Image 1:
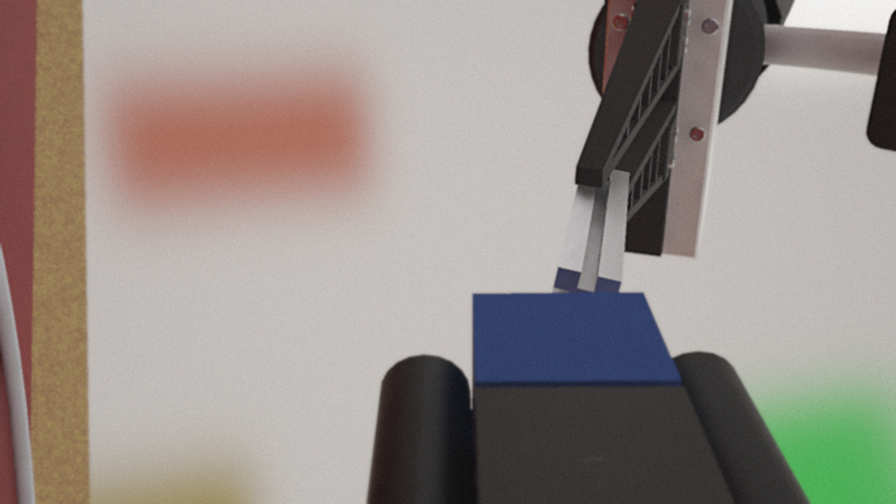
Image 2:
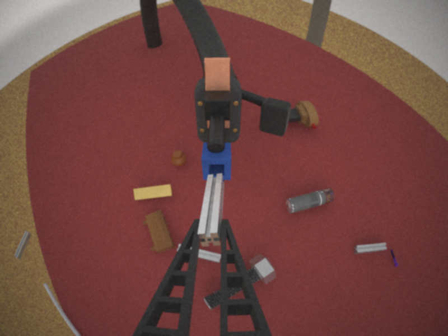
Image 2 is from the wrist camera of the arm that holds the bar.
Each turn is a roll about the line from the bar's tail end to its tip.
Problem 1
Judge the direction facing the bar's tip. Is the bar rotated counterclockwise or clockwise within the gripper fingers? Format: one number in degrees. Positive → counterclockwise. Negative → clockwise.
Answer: -9
